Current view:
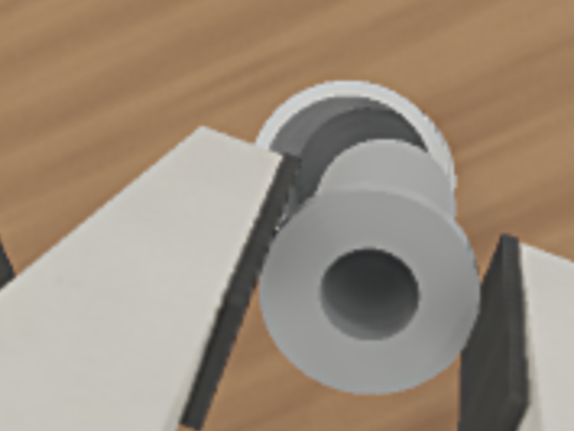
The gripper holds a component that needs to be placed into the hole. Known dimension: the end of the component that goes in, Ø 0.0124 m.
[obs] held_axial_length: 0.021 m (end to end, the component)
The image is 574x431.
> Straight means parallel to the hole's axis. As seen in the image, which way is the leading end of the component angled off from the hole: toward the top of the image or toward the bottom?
top
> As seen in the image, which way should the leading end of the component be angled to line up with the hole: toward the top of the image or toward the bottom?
bottom
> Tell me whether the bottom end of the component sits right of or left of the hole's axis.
Right
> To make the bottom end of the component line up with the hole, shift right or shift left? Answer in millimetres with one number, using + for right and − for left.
-3.7
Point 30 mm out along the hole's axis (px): (302, 179)
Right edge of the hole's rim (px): (434, 181)
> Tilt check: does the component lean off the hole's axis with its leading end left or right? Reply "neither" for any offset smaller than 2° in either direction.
neither
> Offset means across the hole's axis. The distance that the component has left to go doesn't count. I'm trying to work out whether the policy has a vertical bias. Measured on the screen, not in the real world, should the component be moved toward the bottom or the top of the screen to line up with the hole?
Top
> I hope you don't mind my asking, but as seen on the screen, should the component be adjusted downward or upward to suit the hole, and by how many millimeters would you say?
Upward, 2.2 mm
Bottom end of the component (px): (385, 206)
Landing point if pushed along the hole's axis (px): (388, 205)
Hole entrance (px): (348, 181)
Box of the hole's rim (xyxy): [262, 95, 434, 268]
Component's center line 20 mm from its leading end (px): (370, 288)
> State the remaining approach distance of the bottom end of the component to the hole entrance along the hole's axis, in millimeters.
Hard to tell from nearly end-on: about 0 to 7 mm. A look from the side would settle it.
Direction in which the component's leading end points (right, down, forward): [0.00, -0.37, 0.93]
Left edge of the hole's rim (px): (262, 181)
